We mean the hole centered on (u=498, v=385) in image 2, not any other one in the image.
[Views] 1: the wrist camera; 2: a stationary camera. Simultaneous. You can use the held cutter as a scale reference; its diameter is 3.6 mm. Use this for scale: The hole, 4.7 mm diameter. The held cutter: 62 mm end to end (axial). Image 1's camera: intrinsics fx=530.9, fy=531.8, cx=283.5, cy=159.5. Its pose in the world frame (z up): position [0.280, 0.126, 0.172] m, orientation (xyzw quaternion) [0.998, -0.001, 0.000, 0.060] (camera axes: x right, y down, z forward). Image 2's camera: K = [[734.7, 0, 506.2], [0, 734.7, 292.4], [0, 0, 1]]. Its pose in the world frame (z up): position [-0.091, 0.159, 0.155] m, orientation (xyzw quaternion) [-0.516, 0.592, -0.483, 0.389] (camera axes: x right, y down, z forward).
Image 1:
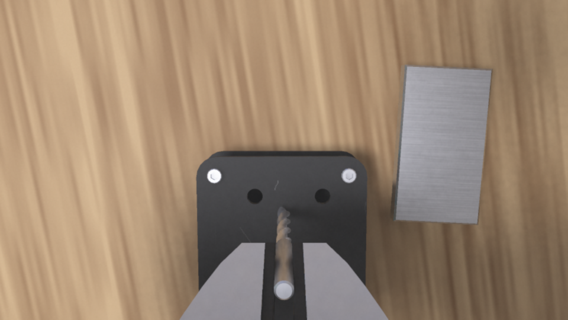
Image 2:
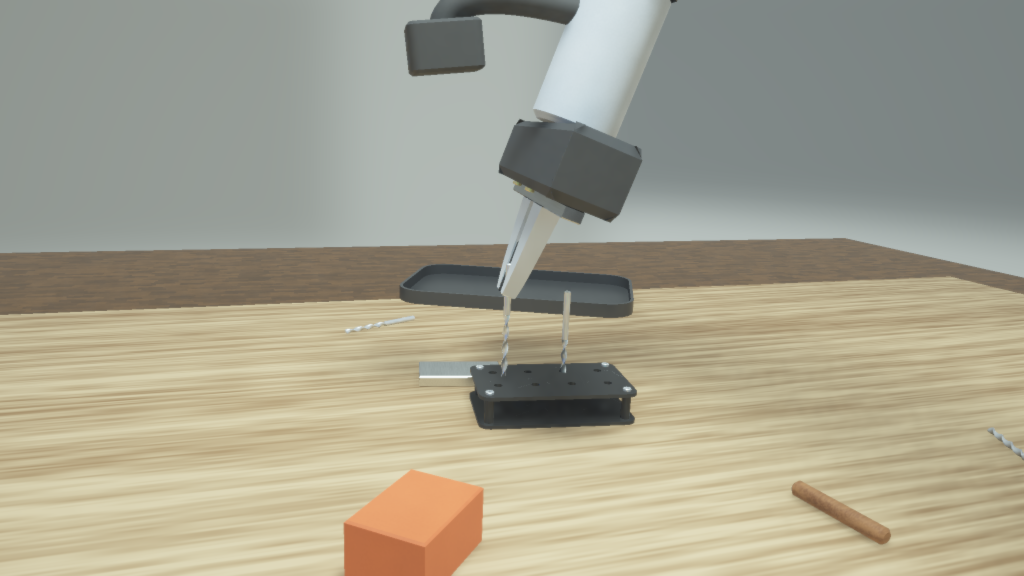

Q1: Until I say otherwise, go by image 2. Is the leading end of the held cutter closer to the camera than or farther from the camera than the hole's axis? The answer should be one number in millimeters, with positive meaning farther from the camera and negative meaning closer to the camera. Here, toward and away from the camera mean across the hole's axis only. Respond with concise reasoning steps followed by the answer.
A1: Leading end at [503, 375], hole at [498, 385]
Gap along the axis ≈ 2.2 mm
Pushed straight in, it lands at [503, 379]
Its miss has a component of 6.0 px farther from the camera
Scale that way ≈ 0.65 px/mm
Offset = 6.0 / 0.65 = 9.2 mm
Answer: 9.2
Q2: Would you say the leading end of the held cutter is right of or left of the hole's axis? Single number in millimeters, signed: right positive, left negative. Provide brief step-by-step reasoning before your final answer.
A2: Leading end at [503, 375], hole at [498, 385]
Gap along the axis ≈ 2.2 mm
Pushed straight in, it lands at [503, 379]
Its miss has a component of 4.8 px right
Scale that way ≈ 1.87 px/mm
Offset = 4.8 / 1.87 = 2.6 mm
Answer: 2.6
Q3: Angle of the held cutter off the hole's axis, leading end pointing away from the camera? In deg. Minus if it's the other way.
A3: 0
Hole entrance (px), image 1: [254, 196]
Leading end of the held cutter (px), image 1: [283, 211]
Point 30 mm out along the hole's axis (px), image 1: [248, 219]
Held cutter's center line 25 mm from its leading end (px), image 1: [283, 234]
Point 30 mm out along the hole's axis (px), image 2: [500, 330]
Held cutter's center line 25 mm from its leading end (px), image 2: [505, 331]
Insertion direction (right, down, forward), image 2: [-0.04, 0.97, 0.23]
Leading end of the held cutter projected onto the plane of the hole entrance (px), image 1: [283, 210]
